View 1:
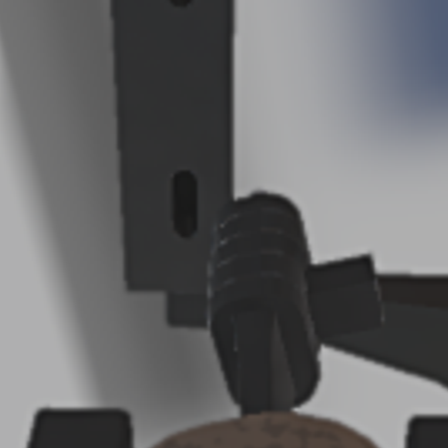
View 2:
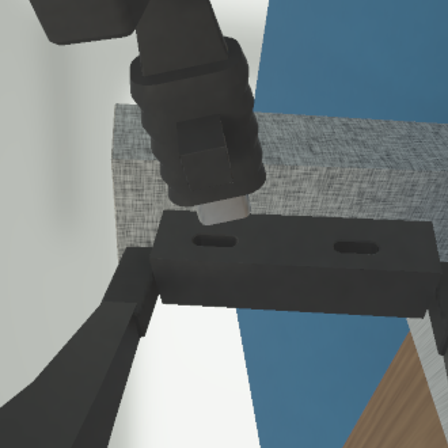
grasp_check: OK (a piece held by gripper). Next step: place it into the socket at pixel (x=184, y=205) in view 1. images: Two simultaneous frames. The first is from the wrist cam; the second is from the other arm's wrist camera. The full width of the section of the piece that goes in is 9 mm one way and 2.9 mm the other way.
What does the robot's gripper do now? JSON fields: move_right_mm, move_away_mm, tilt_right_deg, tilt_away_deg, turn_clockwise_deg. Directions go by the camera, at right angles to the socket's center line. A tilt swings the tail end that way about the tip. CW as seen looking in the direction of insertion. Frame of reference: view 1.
{"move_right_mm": -10.2, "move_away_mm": 6.1, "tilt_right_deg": -2, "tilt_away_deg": -6, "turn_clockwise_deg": 14}

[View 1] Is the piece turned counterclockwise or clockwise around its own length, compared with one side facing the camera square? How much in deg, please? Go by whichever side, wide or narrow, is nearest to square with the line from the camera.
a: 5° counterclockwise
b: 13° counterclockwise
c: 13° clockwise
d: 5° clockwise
b
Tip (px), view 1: (265, 221)
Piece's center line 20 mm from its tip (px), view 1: (264, 314)
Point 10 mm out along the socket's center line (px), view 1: (179, 234)
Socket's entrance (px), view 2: (215, 239)
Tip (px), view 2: (225, 216)
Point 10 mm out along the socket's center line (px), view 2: (210, 204)
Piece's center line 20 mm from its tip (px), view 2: (199, 113)
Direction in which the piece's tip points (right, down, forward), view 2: [0.13, 0.62, 0.77]
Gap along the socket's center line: 17.7 mm
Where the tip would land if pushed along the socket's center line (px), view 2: (232, 280)
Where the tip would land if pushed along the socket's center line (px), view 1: (266, 169)
